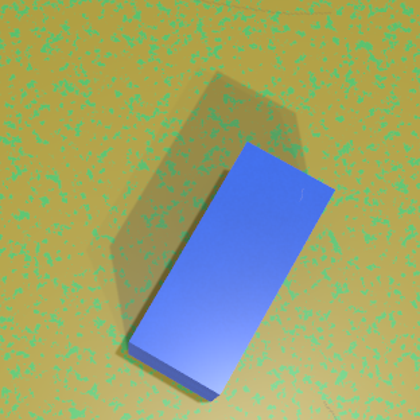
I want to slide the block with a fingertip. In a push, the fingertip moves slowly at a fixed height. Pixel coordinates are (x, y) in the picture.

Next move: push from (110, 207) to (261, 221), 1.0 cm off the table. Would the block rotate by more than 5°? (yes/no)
yes
